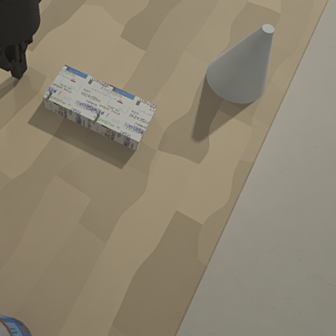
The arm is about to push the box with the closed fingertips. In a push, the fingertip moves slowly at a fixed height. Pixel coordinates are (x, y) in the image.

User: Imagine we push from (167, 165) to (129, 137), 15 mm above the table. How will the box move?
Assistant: It slides along with almost no turn.
